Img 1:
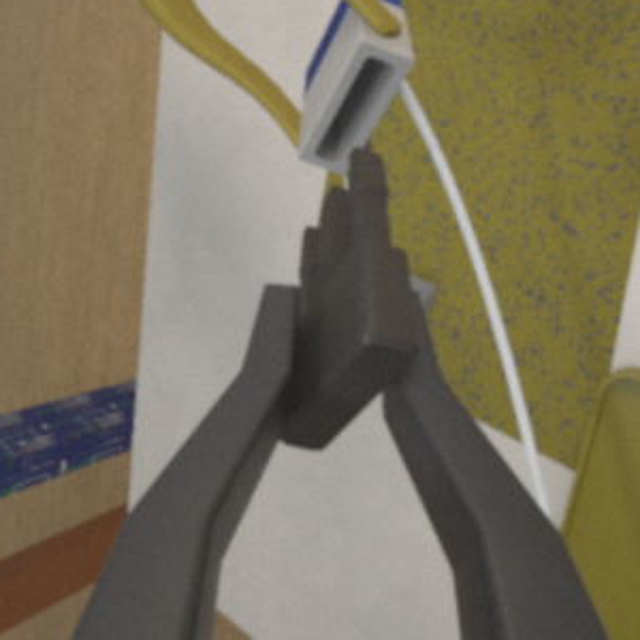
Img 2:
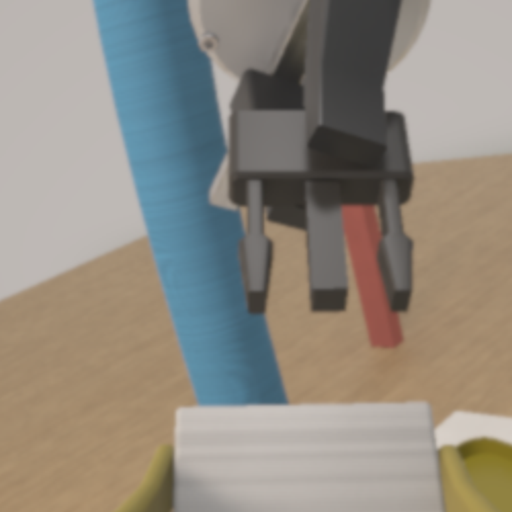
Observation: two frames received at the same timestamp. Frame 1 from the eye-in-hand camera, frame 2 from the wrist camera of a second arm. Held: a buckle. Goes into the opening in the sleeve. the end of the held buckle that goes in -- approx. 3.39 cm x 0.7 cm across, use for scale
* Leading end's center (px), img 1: [340, 196]
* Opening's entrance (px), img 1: [352, 114]
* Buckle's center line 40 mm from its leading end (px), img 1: [341, 357]
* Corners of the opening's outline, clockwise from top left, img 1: [367, 54], [397, 66], [339, 165], [312, 155]
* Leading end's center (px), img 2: [329, 302]
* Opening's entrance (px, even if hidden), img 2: [303, 426]
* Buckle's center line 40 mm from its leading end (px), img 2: [318, 152]
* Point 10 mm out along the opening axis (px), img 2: [300, 378]
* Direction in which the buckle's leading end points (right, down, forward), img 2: [0.05, 0.84, -0.54]
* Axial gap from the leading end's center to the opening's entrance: 26.2 mm
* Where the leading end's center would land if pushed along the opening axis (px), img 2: [338, 423]
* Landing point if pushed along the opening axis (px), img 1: [339, 129]

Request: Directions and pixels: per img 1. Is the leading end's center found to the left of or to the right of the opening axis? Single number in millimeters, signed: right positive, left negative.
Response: -3.5

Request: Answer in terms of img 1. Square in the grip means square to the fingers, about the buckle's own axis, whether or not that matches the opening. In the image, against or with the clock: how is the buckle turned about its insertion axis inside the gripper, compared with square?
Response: with the clock

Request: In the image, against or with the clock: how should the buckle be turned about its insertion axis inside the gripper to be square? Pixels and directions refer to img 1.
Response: against the clock

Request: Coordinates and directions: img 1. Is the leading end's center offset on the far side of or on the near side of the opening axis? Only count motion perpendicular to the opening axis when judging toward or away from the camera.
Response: Far side

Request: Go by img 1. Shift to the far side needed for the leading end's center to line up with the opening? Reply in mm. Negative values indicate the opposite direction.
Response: -5.1

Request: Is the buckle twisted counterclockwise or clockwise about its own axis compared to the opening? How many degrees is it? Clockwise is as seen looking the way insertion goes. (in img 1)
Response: 0 degrees

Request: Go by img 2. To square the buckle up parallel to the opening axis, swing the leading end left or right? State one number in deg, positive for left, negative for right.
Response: 0
